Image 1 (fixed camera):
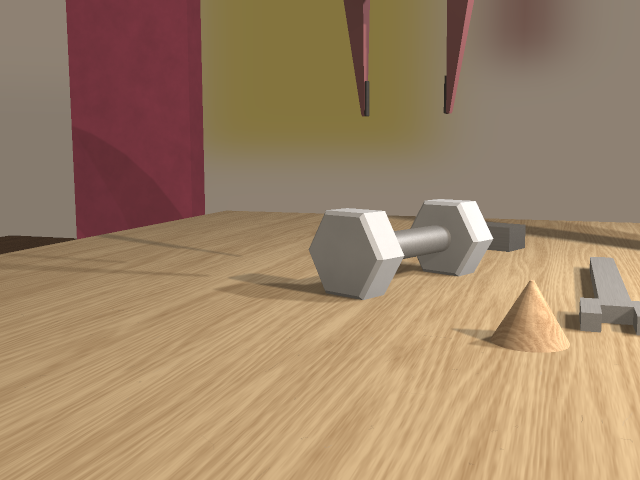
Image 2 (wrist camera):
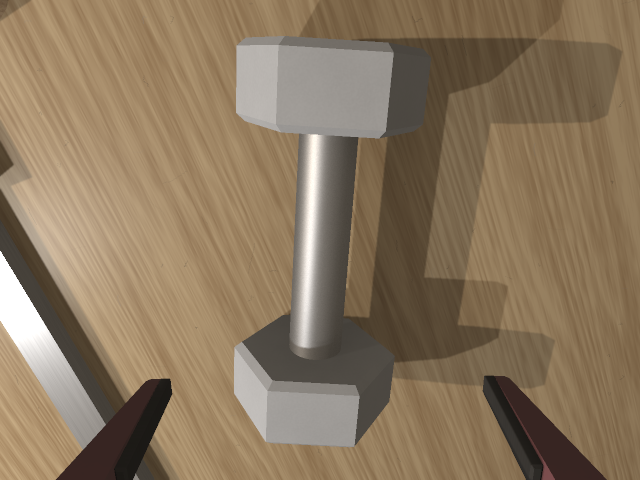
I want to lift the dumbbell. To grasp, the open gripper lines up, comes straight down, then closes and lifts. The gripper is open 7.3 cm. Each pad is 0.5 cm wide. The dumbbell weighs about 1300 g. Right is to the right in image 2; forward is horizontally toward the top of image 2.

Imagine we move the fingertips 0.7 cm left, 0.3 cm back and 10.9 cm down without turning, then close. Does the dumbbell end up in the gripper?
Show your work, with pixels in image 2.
Open fingertips: (226, 245) and (392, 243)
Their height above the table: 2.9 cm
Way in: clear.
The fingers overlap it by 1.5 cm from their tips.
Width at the pads: 2.3 cm
Once gripped, the pads press on it about 5° from head-on.
Weight: about 1300 g
Center of mass: (321, 243), 0.2 cm horizontally from the middle of where it's gripped
The pads can hold that.
Answer: Yes

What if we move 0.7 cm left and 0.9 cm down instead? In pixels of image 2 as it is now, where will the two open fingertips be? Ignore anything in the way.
(155, 364) and (445, 361)

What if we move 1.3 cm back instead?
(176, 429) and (477, 427)

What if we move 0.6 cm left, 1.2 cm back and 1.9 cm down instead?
(174, 381) and (437, 378)

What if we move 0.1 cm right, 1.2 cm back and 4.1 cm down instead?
(215, 341) and (444, 339)
